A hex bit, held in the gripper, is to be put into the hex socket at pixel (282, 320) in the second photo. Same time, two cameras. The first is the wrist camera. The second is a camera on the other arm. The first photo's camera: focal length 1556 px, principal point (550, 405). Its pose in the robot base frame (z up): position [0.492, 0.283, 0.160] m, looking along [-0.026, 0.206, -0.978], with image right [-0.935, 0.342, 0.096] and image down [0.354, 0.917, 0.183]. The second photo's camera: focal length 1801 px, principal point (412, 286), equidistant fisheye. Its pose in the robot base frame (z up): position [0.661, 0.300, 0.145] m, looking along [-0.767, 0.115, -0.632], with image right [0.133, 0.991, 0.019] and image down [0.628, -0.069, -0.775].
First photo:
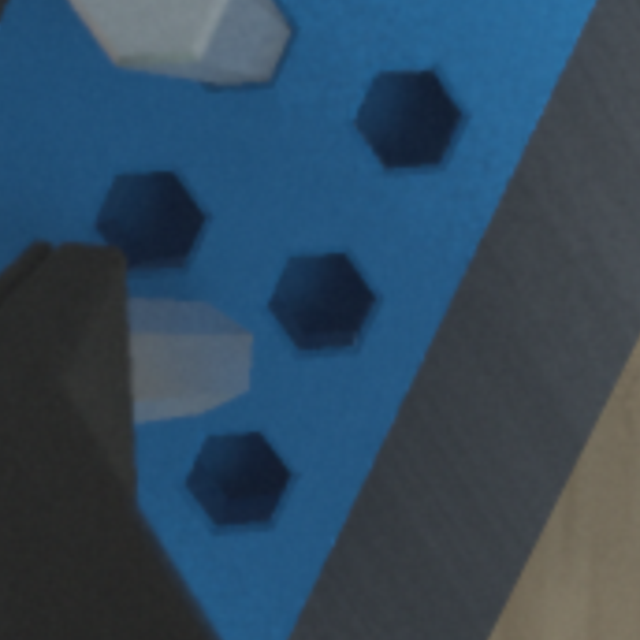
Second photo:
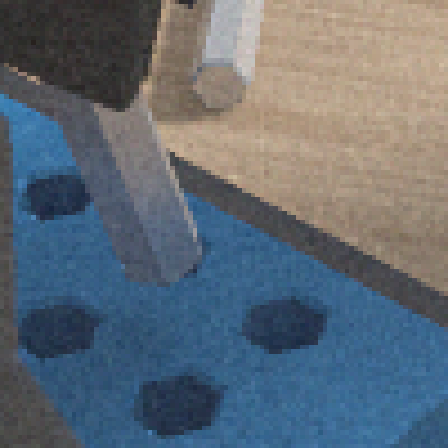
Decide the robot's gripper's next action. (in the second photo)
Swing the hex bit's rear end 12° right and 10° away from the camera, pivoting on its tip. Turn it 22° clockwise, as seen from its rear end. Move the hex bit 12 mm right and 3 mm towards the camera. Then guide it straight in.
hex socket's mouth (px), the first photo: (237, 480)
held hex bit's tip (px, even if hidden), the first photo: (206, 358)
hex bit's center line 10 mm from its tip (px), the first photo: (160, 359)
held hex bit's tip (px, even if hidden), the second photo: (163, 258)
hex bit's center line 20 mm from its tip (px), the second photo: (108, 123)
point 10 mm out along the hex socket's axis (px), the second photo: (280, 245)
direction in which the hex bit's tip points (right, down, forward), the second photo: [0.17, 0.63, 0.76]
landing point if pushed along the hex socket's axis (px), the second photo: (168, 310)
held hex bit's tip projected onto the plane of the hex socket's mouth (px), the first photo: (216, 345)
